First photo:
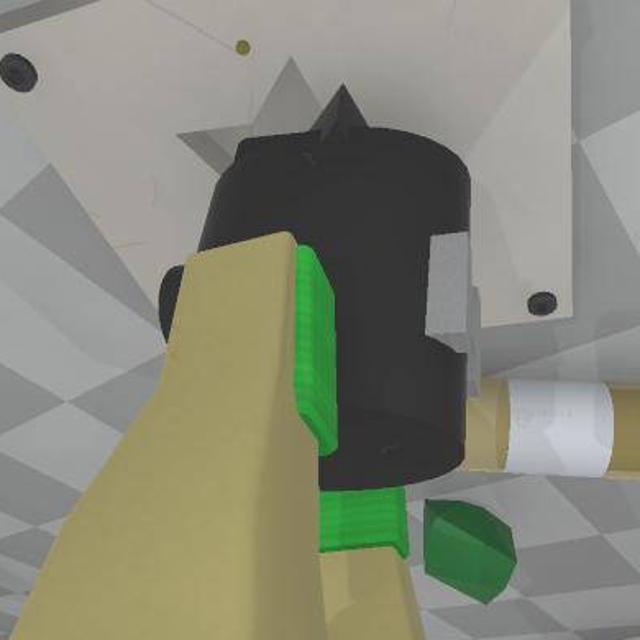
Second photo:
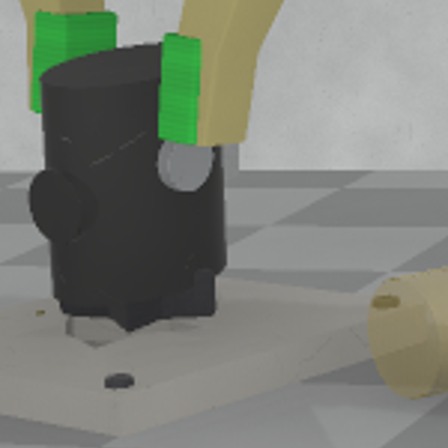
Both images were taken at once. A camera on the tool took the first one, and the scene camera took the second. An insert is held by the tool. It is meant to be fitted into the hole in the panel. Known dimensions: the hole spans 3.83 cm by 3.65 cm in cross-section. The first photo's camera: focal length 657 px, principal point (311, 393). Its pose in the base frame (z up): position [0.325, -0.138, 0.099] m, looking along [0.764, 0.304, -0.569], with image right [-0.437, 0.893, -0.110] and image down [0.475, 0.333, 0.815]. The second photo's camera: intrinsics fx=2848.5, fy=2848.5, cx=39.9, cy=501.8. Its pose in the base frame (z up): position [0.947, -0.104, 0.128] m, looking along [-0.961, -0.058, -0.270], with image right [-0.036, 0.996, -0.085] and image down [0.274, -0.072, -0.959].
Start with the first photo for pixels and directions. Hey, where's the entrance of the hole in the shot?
(293, 175)
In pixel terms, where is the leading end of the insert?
(340, 170)
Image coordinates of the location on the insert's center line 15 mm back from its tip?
(329, 241)
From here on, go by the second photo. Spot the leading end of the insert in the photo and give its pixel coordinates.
(142, 308)
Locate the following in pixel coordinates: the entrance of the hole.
(113, 324)
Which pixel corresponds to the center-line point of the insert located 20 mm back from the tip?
(137, 211)
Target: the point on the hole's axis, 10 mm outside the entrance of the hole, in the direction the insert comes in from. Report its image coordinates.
(109, 275)
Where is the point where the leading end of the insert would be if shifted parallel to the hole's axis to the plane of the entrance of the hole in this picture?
(142, 316)
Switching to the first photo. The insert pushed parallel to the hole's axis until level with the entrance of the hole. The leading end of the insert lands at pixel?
(341, 163)
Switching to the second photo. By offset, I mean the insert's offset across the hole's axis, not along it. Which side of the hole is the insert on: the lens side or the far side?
the far side
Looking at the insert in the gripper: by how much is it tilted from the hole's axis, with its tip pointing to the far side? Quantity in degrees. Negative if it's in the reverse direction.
6
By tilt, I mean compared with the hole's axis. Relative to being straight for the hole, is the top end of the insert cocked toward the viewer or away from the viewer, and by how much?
Toward the viewer, 6°
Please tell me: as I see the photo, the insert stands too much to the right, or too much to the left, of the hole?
Too much to the right
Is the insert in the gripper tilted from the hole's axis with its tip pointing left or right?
left
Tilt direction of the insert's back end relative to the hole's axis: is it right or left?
right
